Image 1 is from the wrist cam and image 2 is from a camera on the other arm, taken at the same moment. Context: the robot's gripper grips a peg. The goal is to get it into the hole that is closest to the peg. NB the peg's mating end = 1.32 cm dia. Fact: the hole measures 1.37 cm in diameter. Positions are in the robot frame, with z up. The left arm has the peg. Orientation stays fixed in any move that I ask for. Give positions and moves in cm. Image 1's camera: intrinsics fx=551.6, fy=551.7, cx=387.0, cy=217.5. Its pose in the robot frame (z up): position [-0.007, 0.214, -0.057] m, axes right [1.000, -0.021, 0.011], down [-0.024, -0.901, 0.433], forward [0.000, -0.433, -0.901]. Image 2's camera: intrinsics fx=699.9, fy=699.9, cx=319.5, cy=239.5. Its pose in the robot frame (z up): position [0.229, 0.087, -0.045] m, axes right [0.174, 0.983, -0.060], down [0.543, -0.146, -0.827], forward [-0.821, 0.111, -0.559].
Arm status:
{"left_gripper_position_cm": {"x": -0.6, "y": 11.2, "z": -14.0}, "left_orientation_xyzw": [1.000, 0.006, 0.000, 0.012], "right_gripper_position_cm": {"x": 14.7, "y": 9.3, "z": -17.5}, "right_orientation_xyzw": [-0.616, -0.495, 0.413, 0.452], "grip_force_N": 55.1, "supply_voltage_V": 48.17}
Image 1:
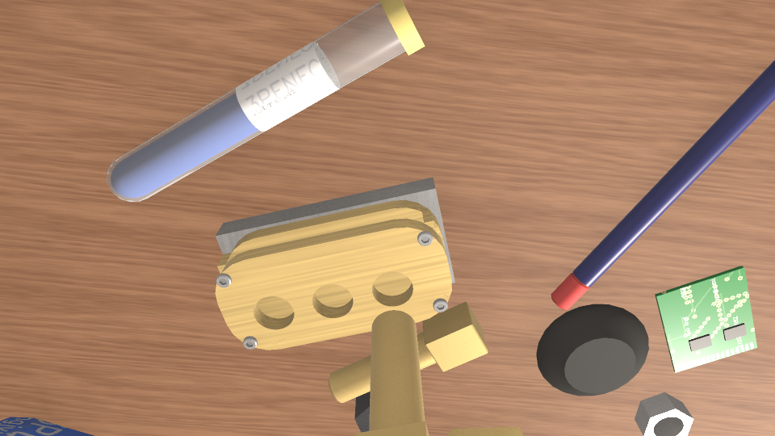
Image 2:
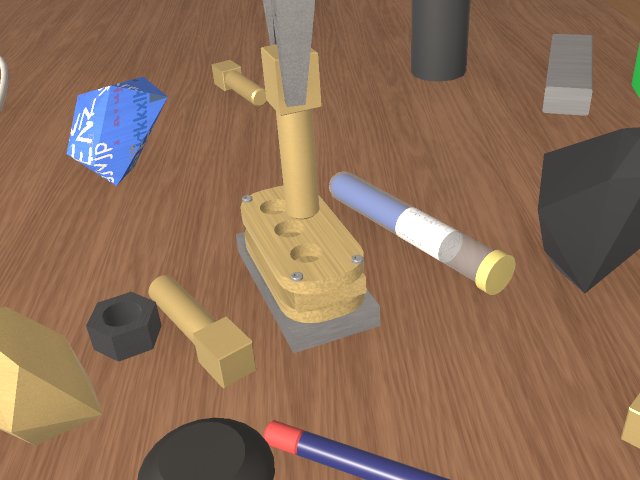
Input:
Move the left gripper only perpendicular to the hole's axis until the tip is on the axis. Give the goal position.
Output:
{"x": -0.6, "y": 11.2, "z": -14.0}
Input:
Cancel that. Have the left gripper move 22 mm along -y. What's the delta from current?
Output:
{"x": 0.0, "y": -2.2, "z": 0.0}
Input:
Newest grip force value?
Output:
55.1 N
